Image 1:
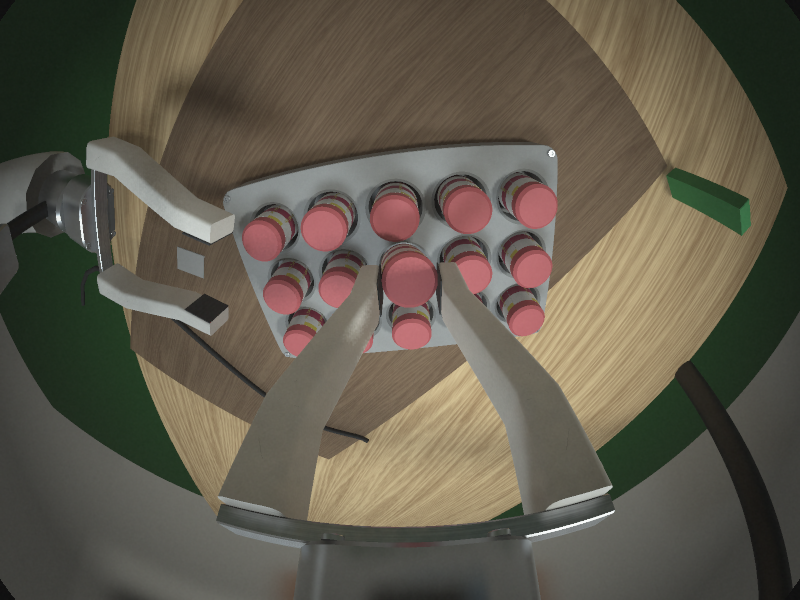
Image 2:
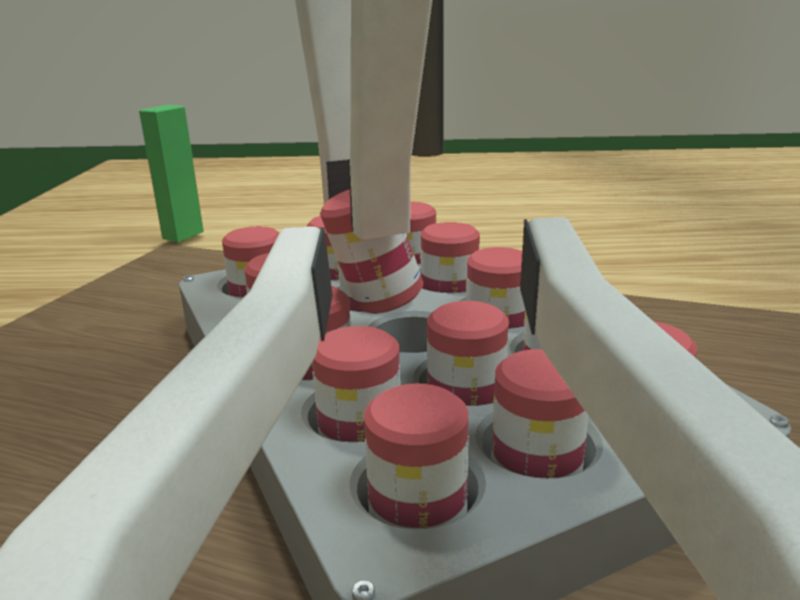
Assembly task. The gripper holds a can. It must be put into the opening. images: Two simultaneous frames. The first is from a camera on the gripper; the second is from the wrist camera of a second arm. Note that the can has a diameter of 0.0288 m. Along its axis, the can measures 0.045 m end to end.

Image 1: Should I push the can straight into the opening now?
Not yet. Swing the can's back end 5 degrees left and 16 degrees to the far side, pivoting on its leading end. Move the can 9.4 mm to the far side. Then slide it straight in.
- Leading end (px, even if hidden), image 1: (403, 265)
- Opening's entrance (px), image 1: (404, 266)
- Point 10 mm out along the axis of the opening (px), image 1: (404, 273)
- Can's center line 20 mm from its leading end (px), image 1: (406, 271)
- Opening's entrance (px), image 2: (412, 330)
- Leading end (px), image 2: (390, 297)
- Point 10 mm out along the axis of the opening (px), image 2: (412, 308)
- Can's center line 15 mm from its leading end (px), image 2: (378, 265)
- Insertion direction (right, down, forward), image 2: [0.02, 0.91, 0.41]
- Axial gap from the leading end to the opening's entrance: 16.8 mm
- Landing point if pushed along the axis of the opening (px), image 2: (392, 334)
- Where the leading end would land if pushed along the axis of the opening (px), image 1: (403, 254)

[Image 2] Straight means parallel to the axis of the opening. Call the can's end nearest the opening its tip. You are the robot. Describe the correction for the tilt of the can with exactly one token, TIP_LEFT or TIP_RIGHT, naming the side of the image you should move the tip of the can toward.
TIP_LEFT

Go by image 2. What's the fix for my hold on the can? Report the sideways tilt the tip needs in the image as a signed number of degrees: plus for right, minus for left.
-17°
